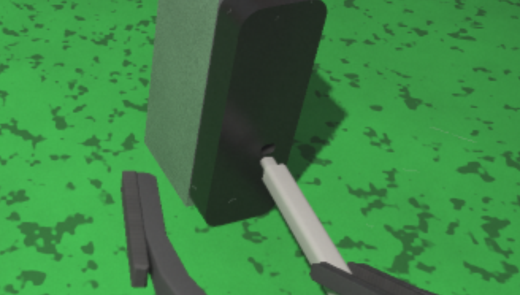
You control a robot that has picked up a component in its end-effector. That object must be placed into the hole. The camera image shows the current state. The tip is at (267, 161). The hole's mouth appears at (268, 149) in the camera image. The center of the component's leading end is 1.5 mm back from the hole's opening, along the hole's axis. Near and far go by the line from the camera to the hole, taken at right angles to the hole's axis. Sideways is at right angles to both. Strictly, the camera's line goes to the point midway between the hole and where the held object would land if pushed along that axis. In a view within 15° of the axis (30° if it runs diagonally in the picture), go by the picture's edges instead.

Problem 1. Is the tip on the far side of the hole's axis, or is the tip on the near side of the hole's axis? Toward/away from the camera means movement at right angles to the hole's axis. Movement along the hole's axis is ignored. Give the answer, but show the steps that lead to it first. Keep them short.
Tip at (267, 161), hole at (268, 149)
Gap along the axis ≈ 1.5 mm
Pushed straight in, it lands at (264, 158)
Its miss has a component of 5.6 px to the far side
Scale that way ≈ 1.82 px/mm
Offset = 5.6 / 1.82 = 3.1 mm
=> Far side

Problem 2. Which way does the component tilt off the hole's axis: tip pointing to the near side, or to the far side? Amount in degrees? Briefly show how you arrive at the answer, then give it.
Tip at (267, 161)
30 mm back along its center line: (300, 216)
If it were straight, that would be at (316, 221)
The difference has a component of 10.8 px to the near side
At about 1.78 px/mm, that's 10.8 / 1.78 = 6.1 mm
Its rear end leans asin(6.1 / 30) = 12° that way, so its tip points to the far side
=> Far side, 12°

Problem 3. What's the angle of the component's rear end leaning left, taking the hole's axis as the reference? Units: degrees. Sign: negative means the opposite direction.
5

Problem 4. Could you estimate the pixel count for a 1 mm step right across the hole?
3.0

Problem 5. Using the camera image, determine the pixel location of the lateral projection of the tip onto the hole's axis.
(270, 151)

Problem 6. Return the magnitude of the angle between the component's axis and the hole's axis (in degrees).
13°

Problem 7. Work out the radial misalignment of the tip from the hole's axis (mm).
4.2 mm
